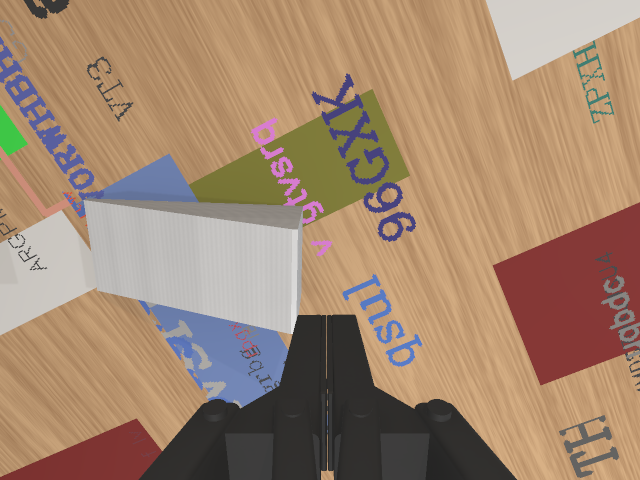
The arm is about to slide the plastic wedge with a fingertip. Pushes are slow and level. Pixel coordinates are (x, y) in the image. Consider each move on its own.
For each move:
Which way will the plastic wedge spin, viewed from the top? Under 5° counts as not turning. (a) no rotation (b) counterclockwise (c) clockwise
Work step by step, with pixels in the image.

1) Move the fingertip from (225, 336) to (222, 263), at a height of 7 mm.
Center of mass: (220, 258)
Looking along the push, its line passes 1 mm left of the center of mass.
That leaves almost no lever to turn it.
Answer: a

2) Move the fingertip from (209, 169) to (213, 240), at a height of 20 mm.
Center of mass: (220, 258)
Looking along the push, its line passes 1 mm right of the center of mass.
That leaves almost no lever to turn it.
Answer: a
